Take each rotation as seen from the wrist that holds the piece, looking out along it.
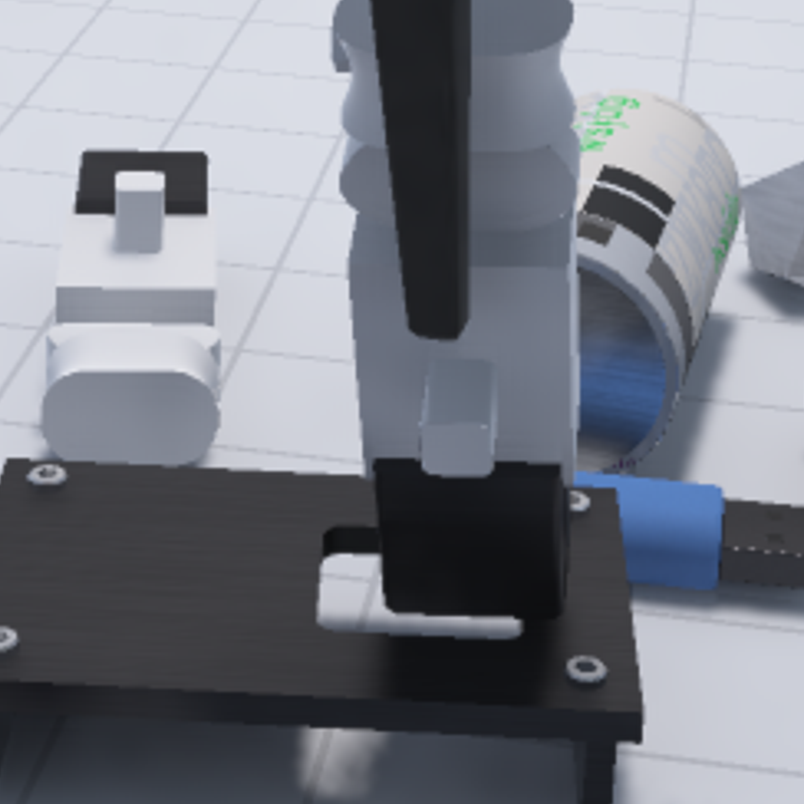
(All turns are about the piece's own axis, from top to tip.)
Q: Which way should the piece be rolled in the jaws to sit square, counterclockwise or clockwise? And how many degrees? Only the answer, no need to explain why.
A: 11.9° clockwise

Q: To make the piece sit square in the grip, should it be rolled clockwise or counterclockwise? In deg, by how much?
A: 11.9° clockwise

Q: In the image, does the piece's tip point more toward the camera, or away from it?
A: away
